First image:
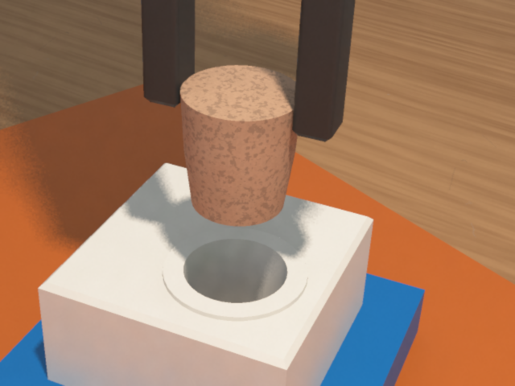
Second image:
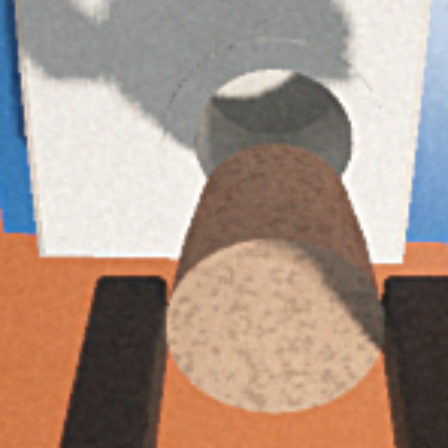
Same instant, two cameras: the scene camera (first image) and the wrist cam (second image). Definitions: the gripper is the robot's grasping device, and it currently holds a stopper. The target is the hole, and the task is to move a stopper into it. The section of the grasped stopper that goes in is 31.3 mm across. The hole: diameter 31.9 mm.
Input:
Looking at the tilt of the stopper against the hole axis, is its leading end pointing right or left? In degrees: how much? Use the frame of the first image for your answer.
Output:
0°
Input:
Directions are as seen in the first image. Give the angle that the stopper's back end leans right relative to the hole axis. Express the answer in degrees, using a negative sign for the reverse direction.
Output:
0
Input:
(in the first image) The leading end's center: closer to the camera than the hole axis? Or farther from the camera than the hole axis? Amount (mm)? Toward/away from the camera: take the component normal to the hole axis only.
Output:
Closer, 0.2 mm
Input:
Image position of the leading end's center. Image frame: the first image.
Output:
(237, 199)
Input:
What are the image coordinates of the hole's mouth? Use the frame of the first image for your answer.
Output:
(235, 269)
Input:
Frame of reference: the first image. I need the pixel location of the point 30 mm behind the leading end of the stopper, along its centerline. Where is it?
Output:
(241, 108)
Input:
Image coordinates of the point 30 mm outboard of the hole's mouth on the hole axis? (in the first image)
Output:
(238, 187)
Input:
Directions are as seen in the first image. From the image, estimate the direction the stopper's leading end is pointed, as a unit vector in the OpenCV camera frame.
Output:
[-0.04, 0.84, 0.54]
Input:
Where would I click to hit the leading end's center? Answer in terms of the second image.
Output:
(274, 210)
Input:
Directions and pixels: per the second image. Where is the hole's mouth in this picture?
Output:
(273, 142)
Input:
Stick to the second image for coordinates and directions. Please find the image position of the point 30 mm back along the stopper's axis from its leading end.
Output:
(275, 311)
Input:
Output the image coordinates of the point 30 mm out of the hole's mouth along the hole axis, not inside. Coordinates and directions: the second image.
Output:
(274, 222)
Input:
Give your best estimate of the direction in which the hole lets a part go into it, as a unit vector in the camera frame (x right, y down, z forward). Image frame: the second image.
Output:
[0.00, -0.58, 0.81]
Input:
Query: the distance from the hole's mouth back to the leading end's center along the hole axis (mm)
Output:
25.8 mm
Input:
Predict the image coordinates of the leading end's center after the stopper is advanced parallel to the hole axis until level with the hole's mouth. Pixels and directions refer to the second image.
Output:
(273, 143)
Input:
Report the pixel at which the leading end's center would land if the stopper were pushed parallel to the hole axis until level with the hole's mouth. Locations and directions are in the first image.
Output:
(235, 269)
